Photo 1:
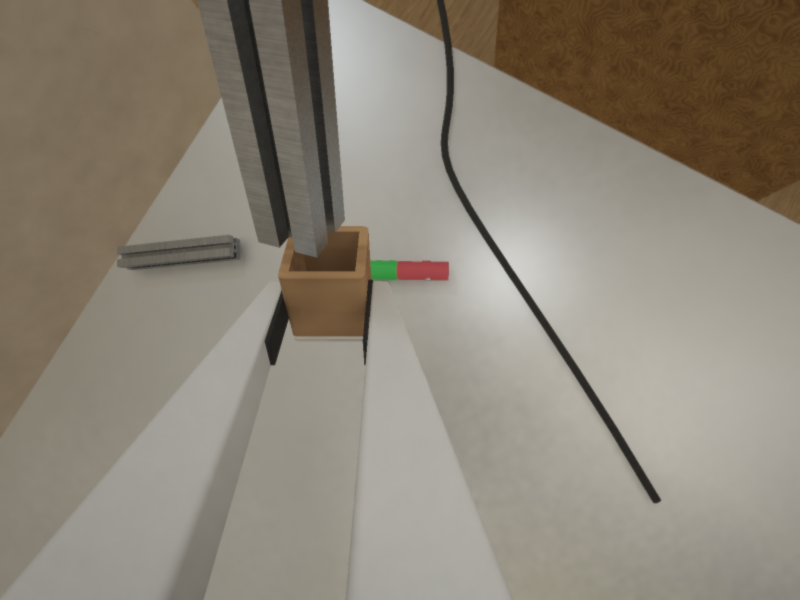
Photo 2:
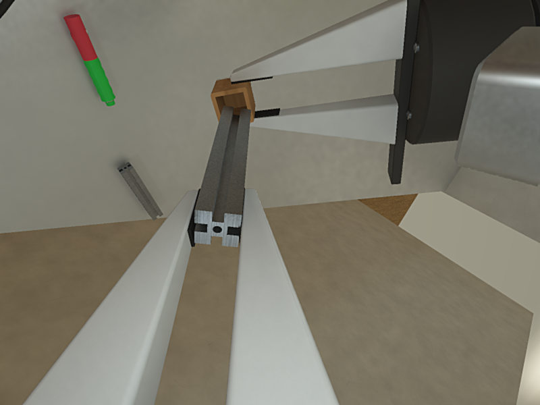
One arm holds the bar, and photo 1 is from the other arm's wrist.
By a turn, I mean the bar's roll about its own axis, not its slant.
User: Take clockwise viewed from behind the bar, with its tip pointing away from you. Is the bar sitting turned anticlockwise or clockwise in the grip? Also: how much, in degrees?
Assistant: Clockwise, 10 deg
